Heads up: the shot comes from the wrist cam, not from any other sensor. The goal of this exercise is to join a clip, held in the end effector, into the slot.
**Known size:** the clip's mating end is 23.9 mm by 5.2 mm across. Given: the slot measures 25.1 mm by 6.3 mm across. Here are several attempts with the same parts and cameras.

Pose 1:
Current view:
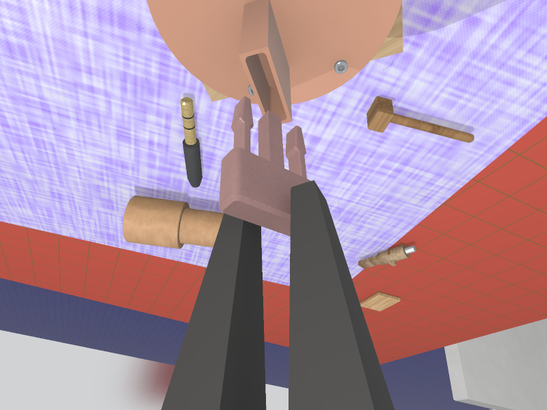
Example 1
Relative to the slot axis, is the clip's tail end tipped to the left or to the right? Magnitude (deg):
Right, 2°
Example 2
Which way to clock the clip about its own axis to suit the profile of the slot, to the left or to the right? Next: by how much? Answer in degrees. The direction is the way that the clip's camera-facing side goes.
Right, 36°
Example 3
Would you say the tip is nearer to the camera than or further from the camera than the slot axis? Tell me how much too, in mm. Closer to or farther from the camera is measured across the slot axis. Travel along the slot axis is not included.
Further, 2.4 mm
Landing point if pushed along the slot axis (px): (269, 97)

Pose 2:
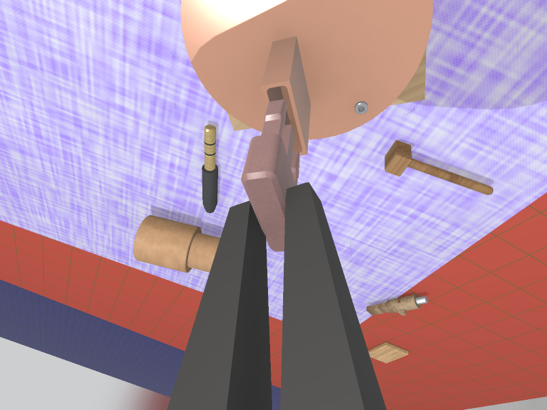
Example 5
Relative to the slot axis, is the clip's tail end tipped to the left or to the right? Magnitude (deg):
0°
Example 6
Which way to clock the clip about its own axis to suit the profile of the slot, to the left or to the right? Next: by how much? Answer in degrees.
0°
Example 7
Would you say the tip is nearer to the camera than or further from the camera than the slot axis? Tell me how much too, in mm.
Nearer, 0.2 mm
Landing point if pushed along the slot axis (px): (286, 122)

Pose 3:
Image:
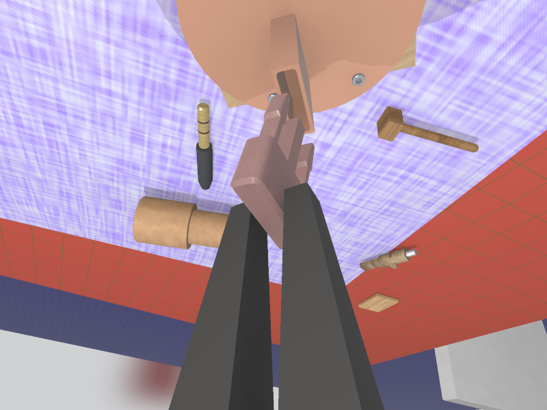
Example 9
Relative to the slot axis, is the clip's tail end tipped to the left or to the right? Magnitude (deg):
Left, 12°
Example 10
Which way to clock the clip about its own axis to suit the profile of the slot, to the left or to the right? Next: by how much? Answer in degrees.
Right, 11°
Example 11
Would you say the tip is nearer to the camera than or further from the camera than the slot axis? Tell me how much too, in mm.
Nearer, 2.3 mm
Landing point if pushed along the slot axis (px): (293, 98)

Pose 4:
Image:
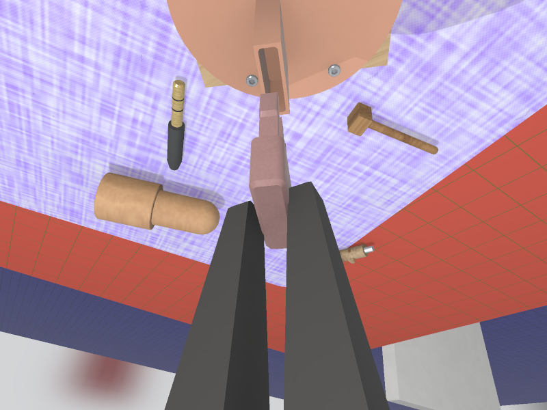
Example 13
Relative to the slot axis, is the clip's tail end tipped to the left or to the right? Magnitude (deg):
0°
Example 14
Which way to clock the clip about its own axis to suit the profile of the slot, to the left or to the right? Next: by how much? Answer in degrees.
0°
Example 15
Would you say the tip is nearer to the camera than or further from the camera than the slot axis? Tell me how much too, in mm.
0.0 mm
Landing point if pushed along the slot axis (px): (273, 82)

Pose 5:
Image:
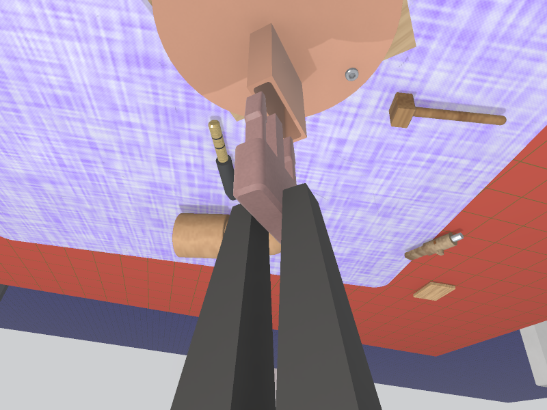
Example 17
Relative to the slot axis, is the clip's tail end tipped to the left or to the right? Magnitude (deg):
Right, 1°
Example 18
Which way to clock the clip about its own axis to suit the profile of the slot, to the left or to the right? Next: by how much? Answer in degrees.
0°
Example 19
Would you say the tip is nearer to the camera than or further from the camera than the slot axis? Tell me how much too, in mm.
Nearer, 5.8 mm
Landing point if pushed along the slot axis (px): (271, 99)

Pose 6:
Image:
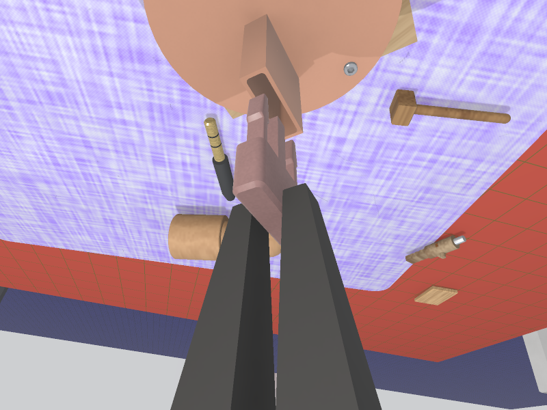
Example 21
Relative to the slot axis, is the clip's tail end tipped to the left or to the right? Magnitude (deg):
0°
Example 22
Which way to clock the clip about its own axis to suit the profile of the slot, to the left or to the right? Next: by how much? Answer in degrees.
0°
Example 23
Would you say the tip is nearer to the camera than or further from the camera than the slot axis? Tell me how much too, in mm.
0.0 mm
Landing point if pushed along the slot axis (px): (273, 107)

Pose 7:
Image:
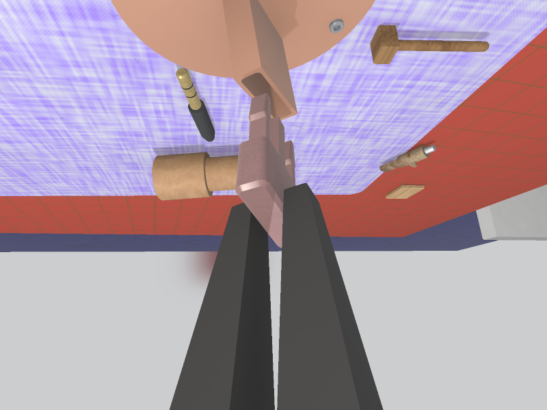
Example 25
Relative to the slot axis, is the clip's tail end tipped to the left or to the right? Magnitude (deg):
Left, 6°
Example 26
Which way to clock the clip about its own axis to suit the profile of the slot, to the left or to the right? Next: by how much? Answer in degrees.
Left, 4°
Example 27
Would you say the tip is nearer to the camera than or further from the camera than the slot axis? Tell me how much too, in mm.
Further, 0.6 mm
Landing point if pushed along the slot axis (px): (269, 99)

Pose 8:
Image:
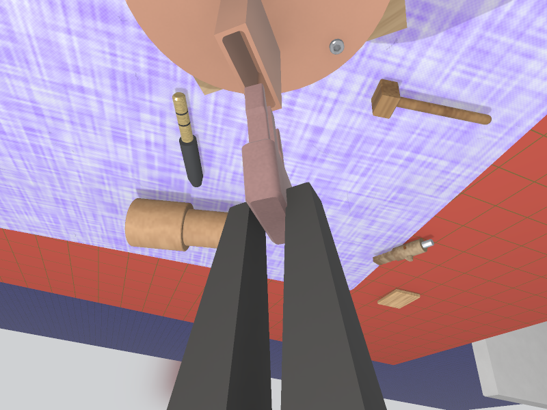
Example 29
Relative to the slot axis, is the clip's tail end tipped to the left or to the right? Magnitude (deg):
Right, 6°
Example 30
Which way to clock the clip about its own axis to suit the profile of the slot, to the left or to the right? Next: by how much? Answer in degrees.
Left, 6°
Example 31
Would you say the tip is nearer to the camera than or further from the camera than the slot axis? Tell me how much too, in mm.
Further, 9.1 mm
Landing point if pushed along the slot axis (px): (263, 102)
